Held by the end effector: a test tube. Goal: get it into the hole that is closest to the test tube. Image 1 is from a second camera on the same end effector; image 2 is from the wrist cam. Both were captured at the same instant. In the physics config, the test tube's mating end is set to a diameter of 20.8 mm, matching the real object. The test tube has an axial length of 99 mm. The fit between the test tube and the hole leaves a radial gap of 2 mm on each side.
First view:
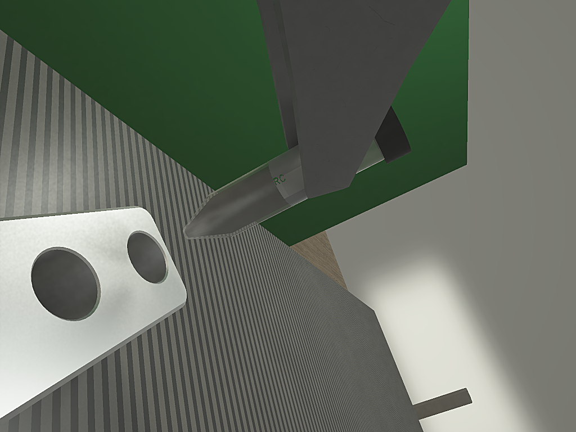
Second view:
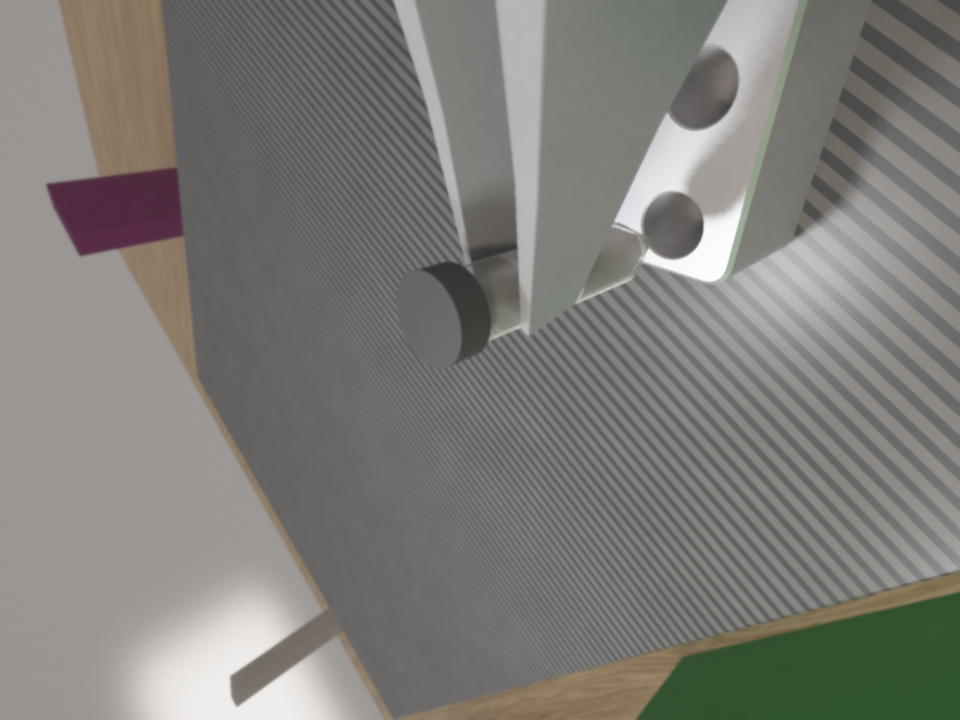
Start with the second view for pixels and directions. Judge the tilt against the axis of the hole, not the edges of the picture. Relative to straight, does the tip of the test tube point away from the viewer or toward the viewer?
away
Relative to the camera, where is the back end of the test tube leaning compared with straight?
Toward the camera
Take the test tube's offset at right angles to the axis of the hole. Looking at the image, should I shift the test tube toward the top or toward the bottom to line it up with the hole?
Shift it toward the top of the image.
